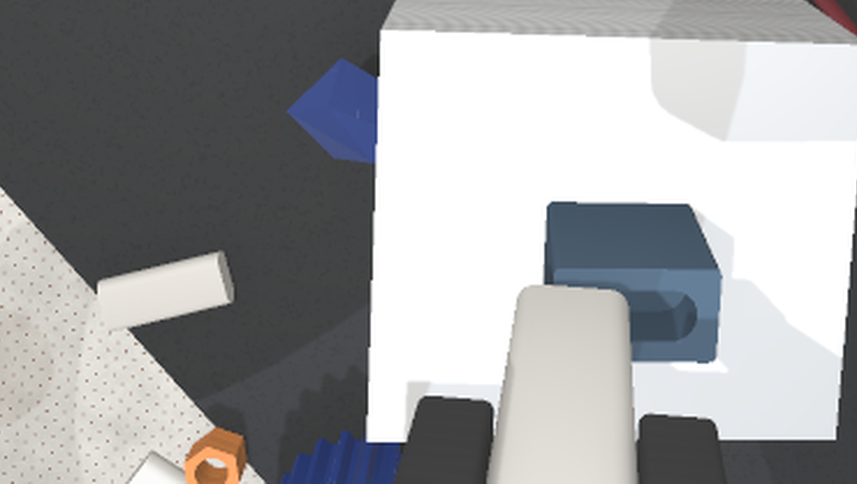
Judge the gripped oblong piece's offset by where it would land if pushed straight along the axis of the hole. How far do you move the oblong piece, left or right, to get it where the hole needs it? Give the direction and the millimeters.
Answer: 9.1 mm right

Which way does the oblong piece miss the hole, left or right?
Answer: left

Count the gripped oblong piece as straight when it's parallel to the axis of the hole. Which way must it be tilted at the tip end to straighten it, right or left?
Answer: left

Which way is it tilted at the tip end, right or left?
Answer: right

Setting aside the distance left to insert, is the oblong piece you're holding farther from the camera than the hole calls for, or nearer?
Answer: Nearer

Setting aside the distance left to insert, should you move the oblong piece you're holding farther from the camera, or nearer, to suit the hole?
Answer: Farther
